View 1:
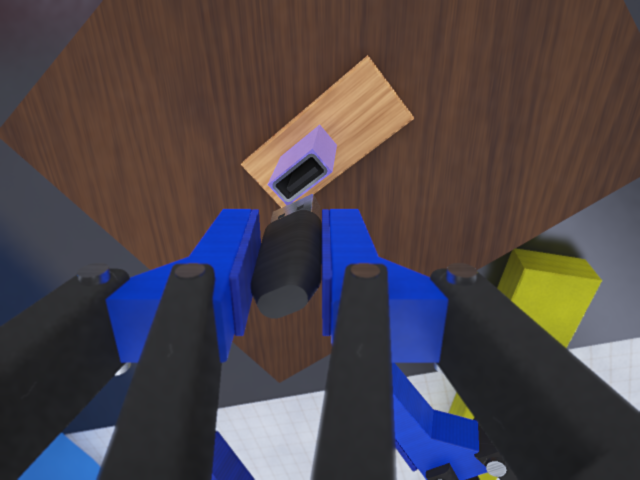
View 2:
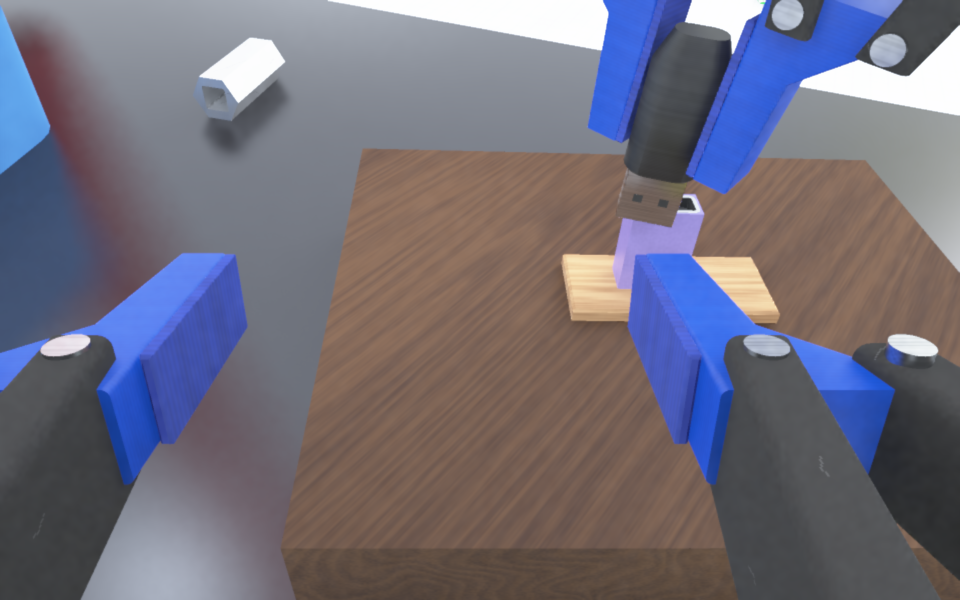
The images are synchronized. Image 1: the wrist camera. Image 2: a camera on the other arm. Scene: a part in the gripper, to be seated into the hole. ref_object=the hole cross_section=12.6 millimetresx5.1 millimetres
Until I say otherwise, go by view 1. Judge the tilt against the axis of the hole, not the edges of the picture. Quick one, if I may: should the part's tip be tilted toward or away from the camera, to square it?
Toward

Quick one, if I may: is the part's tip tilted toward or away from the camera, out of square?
Away

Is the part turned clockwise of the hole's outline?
Yes.

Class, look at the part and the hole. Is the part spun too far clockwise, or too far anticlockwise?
clockwise

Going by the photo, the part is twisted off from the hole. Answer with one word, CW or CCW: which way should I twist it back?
CCW

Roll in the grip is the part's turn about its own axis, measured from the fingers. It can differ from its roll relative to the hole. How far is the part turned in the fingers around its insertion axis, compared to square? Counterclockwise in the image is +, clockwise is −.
27°

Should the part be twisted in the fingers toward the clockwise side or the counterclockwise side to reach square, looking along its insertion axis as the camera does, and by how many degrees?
the clockwise side, 27 degrees

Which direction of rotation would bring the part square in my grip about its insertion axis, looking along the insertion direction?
Clockwise

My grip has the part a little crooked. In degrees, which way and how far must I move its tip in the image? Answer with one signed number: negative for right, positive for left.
-3°

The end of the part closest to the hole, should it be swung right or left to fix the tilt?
It should be swung right.

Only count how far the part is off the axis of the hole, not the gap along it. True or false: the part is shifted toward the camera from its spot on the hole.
False

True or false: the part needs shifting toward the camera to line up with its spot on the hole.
True

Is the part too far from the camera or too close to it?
Too far from the camera, by 8.4 mm.
